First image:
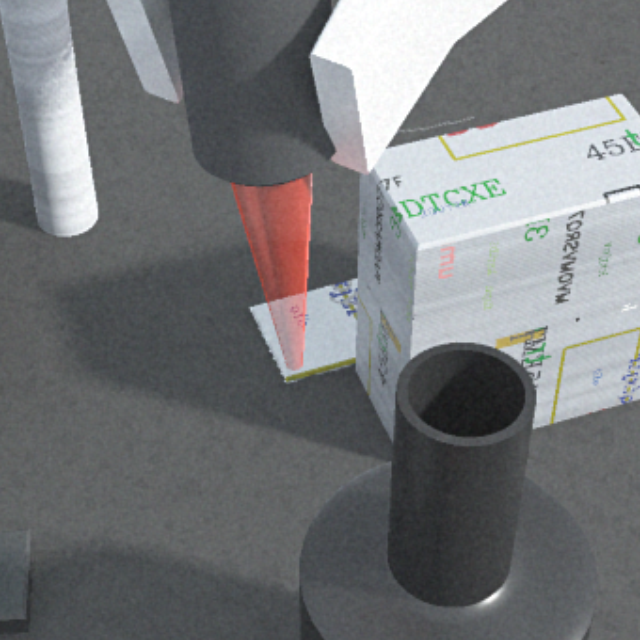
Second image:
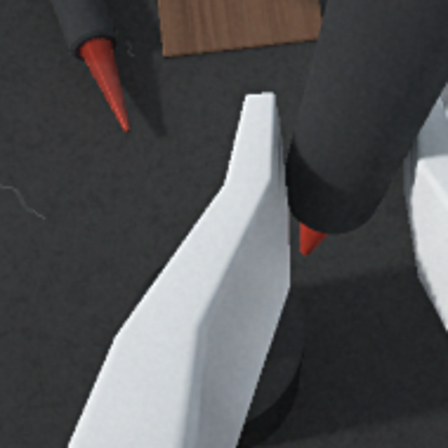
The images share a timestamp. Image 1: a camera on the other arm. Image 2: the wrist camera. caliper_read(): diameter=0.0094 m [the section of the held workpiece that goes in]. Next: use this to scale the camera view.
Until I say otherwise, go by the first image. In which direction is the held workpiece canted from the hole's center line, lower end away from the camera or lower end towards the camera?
towards

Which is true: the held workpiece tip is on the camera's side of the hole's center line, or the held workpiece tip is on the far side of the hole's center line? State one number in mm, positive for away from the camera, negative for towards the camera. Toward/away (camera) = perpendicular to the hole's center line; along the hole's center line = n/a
2

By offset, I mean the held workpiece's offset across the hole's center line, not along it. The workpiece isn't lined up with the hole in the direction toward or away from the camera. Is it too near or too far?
Too far

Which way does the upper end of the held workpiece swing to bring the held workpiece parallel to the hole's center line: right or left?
right

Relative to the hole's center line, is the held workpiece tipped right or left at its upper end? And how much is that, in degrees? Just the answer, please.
left, 5°
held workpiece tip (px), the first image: [294, 364]
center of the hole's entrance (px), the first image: [466, 392]
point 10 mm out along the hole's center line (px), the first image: [472, 331]
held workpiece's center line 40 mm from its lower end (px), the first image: [258, 68]
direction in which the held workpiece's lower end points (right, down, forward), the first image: [0.10, 0.71, 0.69]
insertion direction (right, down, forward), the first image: [0.03, 0.68, 0.74]
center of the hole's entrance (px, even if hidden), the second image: [201, 288]
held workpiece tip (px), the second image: [305, 250]
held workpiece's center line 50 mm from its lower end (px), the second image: [352, 134]
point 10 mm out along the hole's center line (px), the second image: [196, 272]
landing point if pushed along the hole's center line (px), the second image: [305, 252]
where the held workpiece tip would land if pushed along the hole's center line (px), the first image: [294, 373]
